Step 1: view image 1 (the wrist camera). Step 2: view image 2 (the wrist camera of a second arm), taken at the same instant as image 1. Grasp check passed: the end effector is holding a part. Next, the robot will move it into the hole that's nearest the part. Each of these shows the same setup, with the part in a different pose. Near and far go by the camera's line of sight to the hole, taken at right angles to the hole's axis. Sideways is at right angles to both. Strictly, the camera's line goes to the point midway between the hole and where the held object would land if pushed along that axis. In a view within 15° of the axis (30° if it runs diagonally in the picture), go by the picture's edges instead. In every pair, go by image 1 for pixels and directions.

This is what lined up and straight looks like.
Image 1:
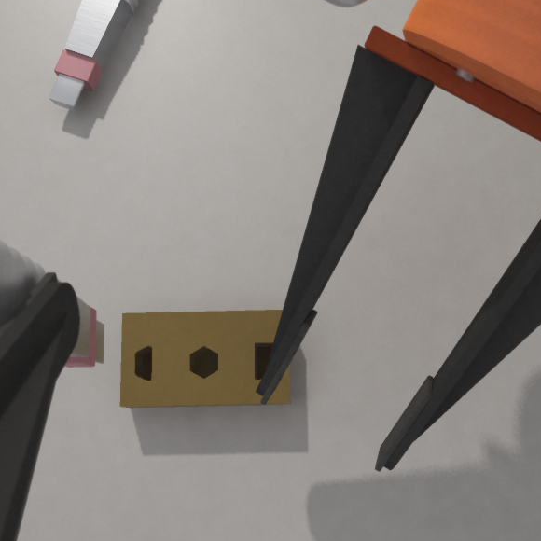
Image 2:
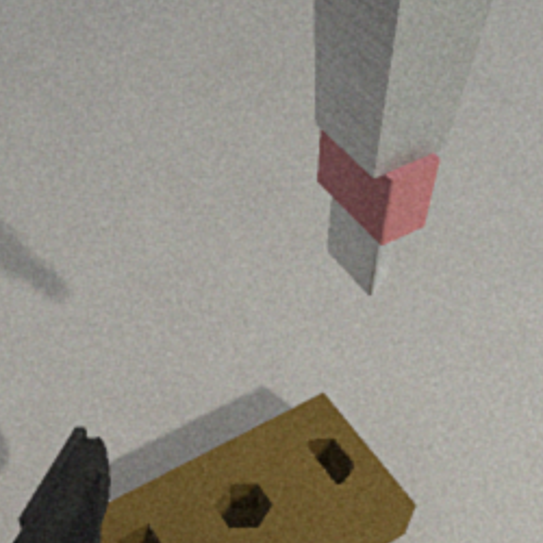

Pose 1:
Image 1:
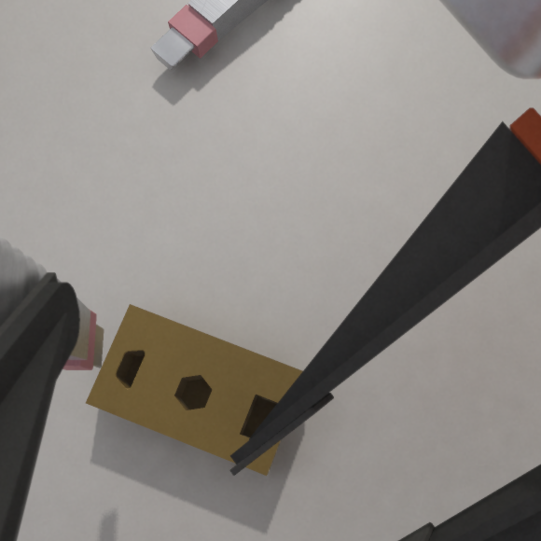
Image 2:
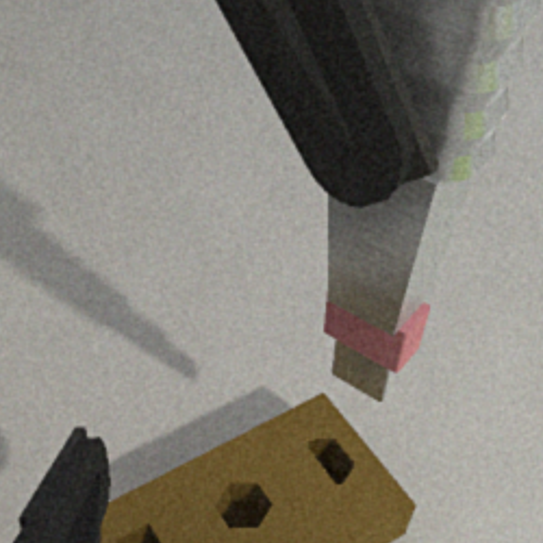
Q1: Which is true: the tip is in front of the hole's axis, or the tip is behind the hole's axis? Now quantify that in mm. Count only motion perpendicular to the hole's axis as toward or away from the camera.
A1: behind, 4 mm

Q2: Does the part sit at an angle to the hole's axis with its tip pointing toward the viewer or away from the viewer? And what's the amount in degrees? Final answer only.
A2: 0°

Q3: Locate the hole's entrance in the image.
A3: (129, 367)

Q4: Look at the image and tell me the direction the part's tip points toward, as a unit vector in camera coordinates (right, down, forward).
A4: [0.00, 0.19, 0.98]

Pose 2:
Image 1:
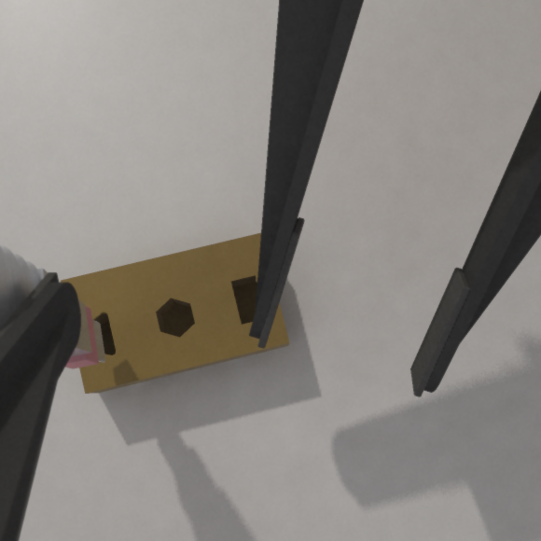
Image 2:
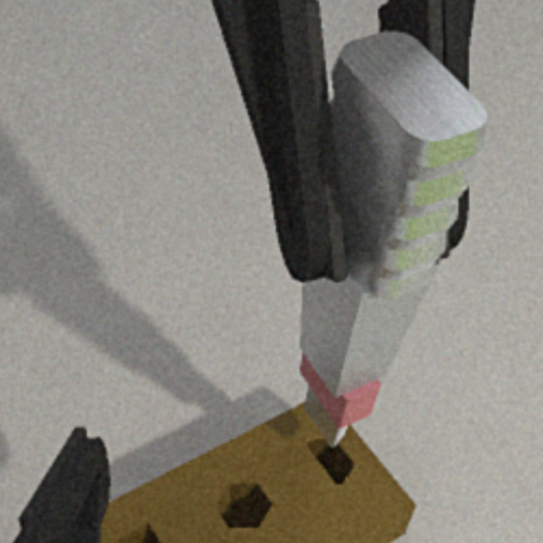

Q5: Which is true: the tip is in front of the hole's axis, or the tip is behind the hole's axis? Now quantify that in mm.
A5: in front, 2 mm

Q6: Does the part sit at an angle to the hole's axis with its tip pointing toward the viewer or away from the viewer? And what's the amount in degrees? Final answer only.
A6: toward, 3°

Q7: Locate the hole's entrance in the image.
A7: (101, 335)

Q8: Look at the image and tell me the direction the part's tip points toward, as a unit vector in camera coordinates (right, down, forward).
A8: [0.01, 0.16, 0.99]
